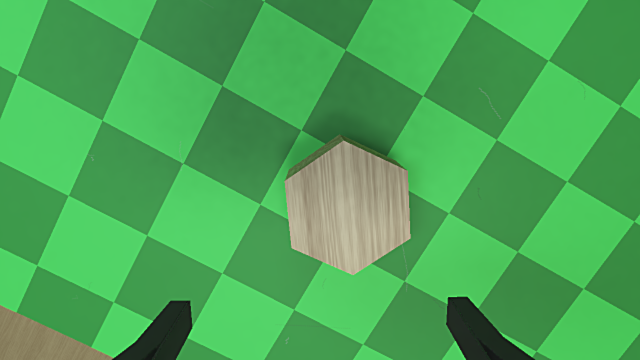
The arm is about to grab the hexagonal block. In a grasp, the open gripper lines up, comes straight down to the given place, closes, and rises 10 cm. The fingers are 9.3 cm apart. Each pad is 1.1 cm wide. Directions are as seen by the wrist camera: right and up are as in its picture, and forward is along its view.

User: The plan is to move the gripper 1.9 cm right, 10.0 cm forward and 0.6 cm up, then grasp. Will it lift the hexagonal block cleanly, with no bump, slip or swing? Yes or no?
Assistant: No

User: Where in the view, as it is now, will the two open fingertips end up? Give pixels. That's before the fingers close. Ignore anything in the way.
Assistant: (274, 250) and (426, 248)

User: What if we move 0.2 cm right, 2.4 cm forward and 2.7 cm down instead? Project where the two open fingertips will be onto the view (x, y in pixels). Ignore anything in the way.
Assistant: (215, 359) and (434, 356)

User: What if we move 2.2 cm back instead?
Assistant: (169, 337) and (468, 333)
